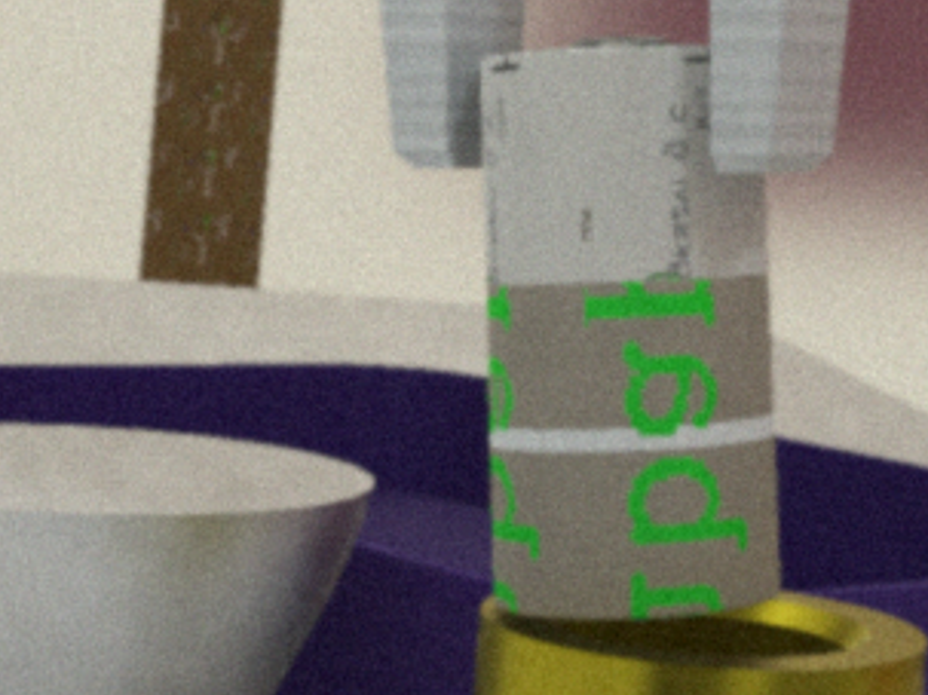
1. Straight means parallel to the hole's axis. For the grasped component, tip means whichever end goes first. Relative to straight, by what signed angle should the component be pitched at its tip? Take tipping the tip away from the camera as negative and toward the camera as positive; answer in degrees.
-2°

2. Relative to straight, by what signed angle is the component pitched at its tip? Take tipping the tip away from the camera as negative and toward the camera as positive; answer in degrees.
+2°

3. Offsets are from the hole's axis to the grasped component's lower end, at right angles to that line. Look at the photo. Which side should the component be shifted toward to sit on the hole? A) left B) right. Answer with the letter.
B

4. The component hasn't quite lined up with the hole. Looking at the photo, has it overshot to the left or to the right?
It has overshot to the left.

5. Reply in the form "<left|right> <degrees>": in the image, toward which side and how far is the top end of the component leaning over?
left 6
